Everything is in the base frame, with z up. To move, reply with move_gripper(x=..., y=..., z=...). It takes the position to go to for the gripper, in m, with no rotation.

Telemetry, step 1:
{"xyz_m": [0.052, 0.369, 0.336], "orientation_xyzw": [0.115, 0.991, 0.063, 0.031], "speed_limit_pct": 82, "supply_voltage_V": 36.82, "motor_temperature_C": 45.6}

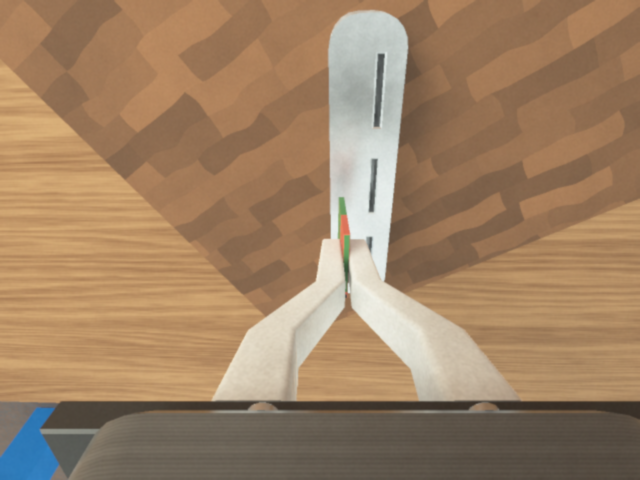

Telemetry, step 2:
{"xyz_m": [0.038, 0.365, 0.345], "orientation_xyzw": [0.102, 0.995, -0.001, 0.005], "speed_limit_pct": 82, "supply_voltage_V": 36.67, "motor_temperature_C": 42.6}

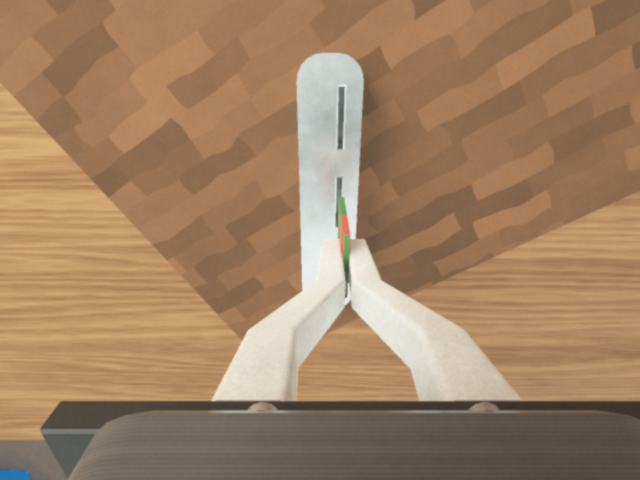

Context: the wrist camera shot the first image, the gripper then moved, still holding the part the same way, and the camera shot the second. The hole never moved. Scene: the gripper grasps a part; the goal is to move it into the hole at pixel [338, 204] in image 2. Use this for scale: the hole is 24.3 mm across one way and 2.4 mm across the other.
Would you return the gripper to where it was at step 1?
move_gripper(x=0.052, y=0.369, z=0.336)

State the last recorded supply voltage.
36.67 V

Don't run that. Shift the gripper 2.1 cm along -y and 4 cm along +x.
move_gripper(x=0.078, y=0.344, z=0.345)
